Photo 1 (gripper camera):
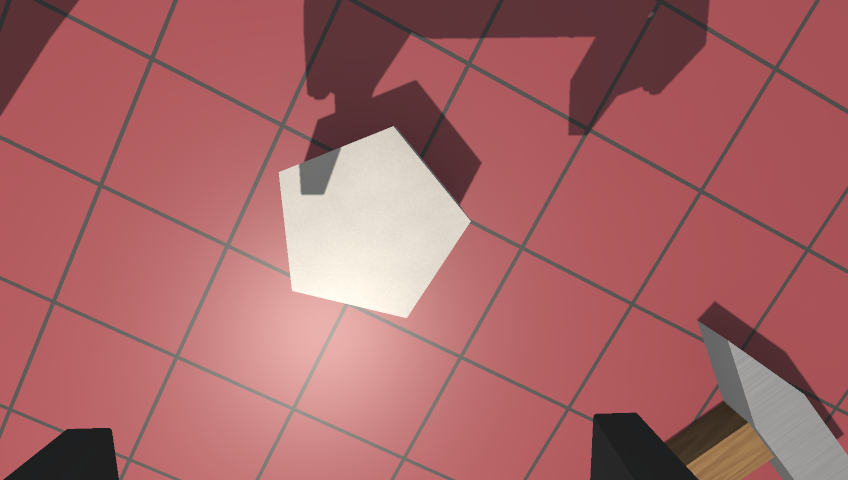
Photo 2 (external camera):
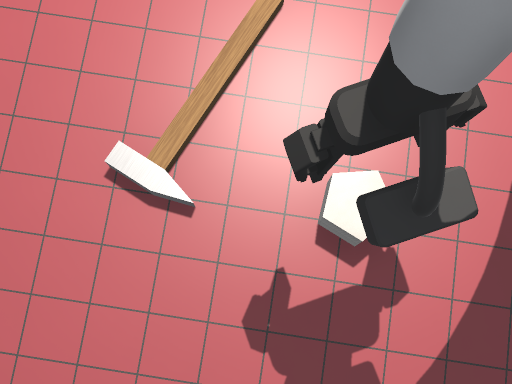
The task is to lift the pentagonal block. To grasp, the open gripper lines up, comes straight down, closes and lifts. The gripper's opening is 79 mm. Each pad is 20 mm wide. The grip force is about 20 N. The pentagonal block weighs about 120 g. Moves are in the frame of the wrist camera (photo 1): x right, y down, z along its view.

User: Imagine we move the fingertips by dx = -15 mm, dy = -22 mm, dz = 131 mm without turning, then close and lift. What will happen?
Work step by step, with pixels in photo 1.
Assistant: Open fingertips: (263, 286) and (456, 281)
Their height above the table: 17 mm
Way in: clear.
The fingers overlap it by 26 mm from their tips.
Width at the pads: 51 mm
Once gripped, the pads press on it about 20° from head-on.
Weight: about 120 g
Center of mass: (372, 218), 26 mm horizontally from the middle of where it's gripped
The pads can hold that.
Answer: It's held firmly, and lifts cleanly.
